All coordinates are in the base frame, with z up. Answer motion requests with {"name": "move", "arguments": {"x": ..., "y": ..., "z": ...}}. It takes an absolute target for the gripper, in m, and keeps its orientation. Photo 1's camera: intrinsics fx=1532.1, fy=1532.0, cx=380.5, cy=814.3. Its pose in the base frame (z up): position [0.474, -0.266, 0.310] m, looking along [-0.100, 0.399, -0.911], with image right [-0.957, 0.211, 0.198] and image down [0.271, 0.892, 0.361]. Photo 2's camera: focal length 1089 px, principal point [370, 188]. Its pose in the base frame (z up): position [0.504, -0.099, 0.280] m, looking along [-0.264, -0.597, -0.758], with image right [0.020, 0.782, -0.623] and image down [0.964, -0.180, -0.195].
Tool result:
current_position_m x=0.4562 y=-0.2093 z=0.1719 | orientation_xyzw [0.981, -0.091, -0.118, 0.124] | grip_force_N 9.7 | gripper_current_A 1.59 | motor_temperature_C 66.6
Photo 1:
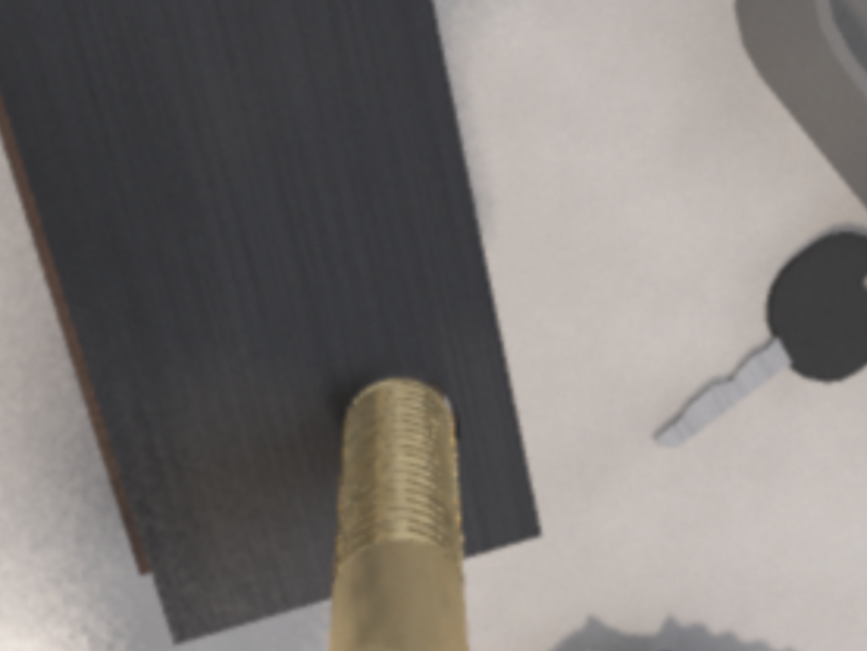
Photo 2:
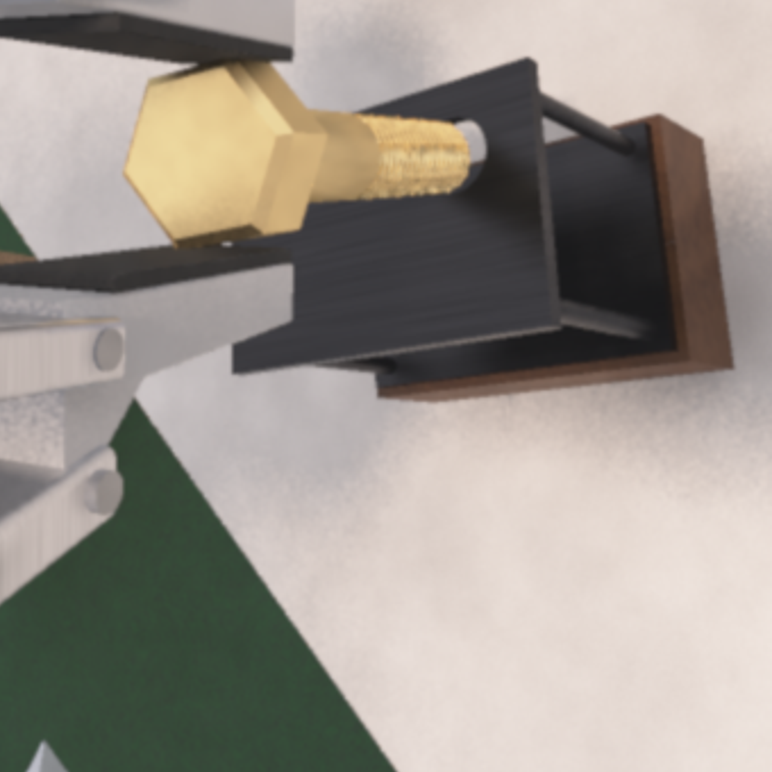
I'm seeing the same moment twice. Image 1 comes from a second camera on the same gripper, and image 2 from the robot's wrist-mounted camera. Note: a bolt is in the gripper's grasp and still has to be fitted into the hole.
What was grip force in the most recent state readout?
9.7 N

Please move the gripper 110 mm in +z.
{"name": "move", "arguments": {"x": 0.4562, "y": -0.2093, "z": 0.2819}}
